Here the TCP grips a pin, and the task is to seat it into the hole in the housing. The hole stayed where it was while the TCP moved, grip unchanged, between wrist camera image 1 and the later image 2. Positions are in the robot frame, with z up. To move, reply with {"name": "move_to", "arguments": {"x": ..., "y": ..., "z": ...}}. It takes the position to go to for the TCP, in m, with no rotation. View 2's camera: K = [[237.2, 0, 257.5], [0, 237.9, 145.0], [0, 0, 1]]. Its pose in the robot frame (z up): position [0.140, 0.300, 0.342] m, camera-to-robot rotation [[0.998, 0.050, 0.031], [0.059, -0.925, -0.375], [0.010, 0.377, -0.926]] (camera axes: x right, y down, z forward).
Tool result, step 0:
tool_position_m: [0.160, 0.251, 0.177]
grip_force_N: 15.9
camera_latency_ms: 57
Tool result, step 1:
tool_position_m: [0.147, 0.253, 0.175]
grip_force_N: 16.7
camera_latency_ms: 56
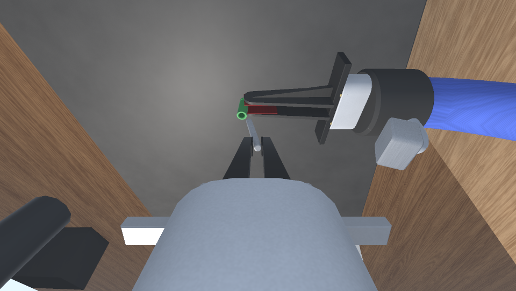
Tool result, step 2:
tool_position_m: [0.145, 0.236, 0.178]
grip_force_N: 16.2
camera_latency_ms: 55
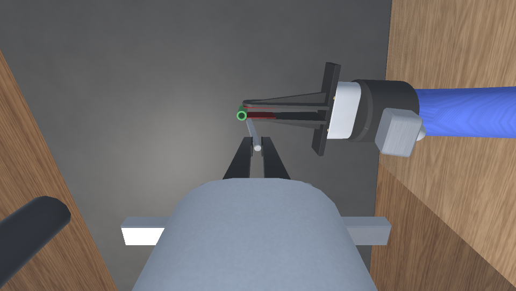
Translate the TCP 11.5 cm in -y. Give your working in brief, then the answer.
Now at [0.145, 0.236, 0.178]
Move by [0.000, -0.115, 0.000]
x: 0.145 + 0.000 = 0.145
y: 0.236 - 0.115 = 0.121
z: 0.178 + 0.000 = 0.178
=> {"name": "move_to", "arguments": {"x": 0.145, "y": 0.121, "z": 0.178}}

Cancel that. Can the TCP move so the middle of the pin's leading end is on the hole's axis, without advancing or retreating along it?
{"name": "move_to", "arguments": {"x": 0.138, "y": 0.240, "z": 0.178}}

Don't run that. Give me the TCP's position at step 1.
[0.147, 0.253, 0.175]
